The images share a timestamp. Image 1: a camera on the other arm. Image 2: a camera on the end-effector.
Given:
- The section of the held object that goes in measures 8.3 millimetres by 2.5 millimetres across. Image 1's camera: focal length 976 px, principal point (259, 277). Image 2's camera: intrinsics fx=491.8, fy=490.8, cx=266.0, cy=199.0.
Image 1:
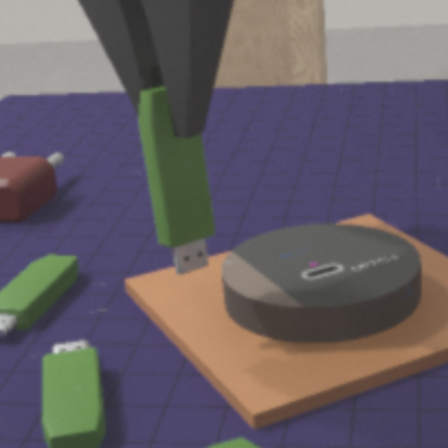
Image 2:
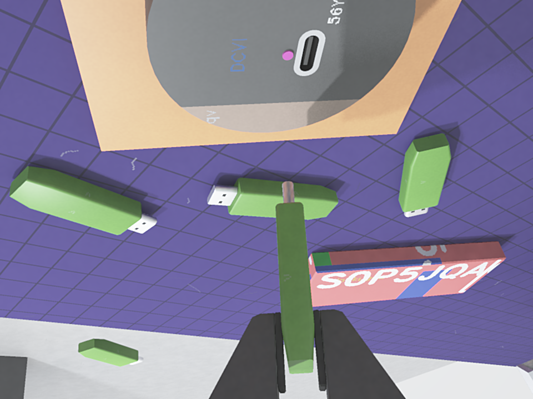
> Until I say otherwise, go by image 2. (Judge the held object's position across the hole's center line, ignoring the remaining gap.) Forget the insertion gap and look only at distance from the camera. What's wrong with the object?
Too far from the camera.

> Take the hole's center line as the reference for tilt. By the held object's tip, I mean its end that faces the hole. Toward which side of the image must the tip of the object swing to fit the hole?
Left

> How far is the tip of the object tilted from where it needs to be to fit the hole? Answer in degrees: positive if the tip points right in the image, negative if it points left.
+7°

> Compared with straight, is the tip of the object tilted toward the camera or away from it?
The tip is tilted 3° away from the camera.

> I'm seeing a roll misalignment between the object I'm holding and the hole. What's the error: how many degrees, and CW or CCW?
10° CCW

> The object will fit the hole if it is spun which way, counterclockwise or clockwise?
clockwise

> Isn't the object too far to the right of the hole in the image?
No

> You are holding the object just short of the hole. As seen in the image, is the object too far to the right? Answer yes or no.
No

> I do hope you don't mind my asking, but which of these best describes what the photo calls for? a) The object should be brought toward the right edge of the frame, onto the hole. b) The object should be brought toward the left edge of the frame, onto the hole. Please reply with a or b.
a
